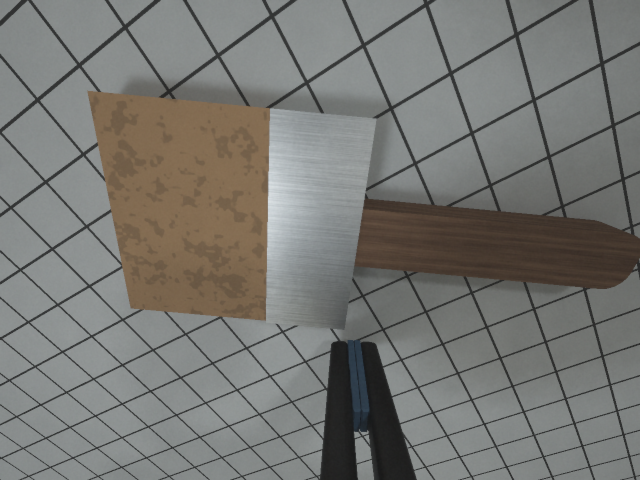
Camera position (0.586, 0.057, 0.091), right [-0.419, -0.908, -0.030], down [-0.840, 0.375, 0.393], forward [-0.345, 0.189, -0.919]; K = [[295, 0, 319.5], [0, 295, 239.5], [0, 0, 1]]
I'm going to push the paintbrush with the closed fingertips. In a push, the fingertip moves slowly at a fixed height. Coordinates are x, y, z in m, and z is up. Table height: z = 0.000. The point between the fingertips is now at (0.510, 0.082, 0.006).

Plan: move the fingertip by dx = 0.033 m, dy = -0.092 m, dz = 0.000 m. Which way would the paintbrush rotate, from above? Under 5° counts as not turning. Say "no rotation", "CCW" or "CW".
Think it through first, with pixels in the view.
The push goes from (353, 349) to (621, 158).
In the view, it goes mostly right.
The center of mass is at (318, 228).
The push's line passes below the center of mass.
Pushing right, below the center of mass, turns it counterclockwise.
Answer: CCW

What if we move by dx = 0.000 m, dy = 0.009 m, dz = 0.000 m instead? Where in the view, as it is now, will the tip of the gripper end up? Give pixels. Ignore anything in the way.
(329, 356)
